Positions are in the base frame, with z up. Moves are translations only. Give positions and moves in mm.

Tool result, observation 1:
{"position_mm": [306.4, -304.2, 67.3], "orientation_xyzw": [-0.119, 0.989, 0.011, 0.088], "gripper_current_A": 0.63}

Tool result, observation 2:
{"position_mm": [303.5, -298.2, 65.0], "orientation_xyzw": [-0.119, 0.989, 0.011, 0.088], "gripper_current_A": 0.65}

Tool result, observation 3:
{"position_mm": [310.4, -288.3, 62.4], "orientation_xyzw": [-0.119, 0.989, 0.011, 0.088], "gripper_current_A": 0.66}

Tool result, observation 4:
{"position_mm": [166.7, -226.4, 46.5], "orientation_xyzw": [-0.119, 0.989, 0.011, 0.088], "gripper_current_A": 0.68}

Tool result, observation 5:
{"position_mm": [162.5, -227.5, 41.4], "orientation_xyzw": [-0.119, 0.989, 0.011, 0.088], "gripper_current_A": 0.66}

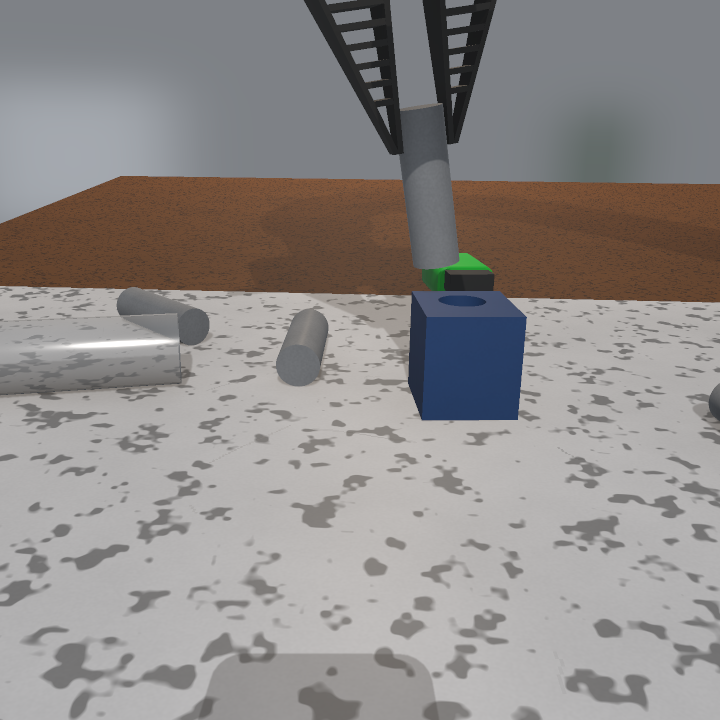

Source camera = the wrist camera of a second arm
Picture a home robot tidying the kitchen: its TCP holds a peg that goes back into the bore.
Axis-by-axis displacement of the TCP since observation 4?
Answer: [-4.2, -1.1, -5.1]
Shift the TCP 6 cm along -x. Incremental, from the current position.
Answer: [-60.0, 0.0, 0.0]
